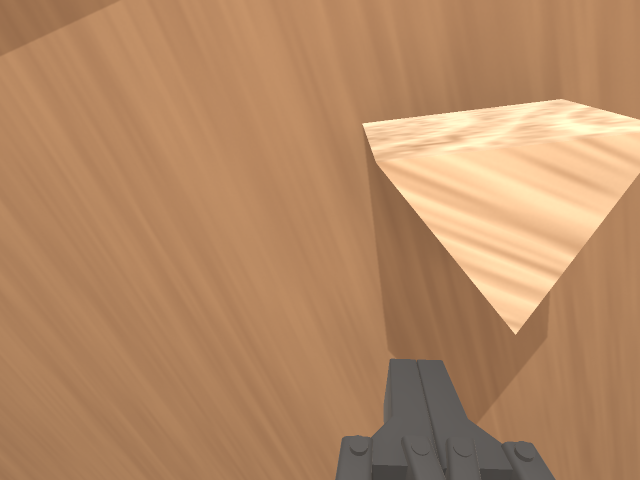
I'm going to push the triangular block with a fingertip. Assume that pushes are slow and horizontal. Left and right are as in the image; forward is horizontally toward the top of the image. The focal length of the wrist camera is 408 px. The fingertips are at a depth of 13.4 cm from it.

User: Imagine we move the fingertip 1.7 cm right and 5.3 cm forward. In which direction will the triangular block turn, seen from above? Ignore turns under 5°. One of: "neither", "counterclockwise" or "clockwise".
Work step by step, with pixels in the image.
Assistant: The push goes from (412, 384) to (494, 240).
In the image, it goes mostly up.
The center of mass is at (485, 186). Projected to the push's height, it's at (491, 192).
The push's line passes right of the center of mass.
Pushing up, right of the center of mass, turns it counterclockwise.
Answer: counterclockwise
